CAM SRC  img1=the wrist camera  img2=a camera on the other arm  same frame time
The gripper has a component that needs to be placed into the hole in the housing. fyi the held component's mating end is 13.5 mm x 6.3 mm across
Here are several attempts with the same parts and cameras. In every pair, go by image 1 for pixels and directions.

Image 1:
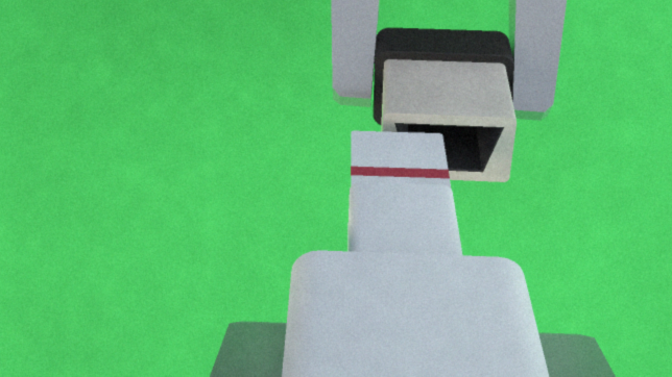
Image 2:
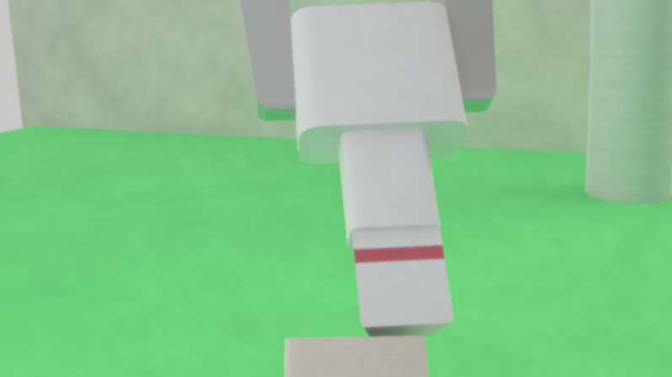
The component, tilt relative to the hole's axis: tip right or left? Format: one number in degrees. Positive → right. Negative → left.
-2

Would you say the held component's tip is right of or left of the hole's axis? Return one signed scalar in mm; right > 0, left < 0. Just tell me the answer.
-8

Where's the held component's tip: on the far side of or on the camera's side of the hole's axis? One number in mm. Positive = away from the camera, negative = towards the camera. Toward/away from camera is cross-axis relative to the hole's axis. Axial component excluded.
-2

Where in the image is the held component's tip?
(395, 149)

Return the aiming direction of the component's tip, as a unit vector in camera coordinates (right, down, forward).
[0.04, -0.46, 0.89]

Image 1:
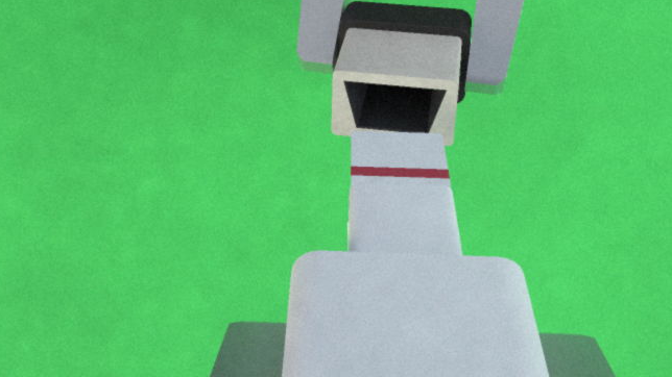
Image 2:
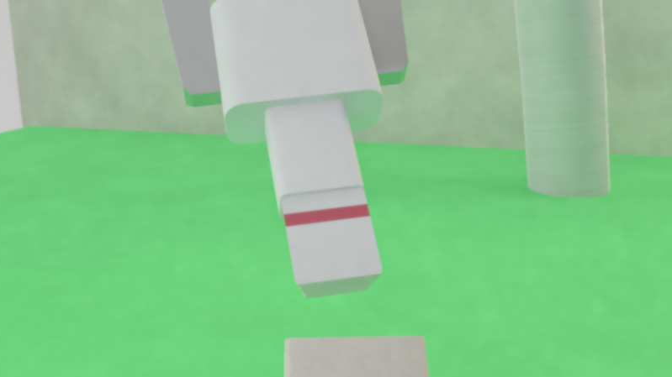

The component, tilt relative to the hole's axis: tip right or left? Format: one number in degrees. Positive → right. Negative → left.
-7

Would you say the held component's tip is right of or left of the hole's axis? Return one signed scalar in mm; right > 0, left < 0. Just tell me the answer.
1

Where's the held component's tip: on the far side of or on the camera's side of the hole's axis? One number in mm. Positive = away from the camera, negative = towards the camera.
1

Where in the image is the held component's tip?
(395, 149)

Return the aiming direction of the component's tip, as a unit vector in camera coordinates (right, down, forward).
[0.04, -0.46, 0.89]
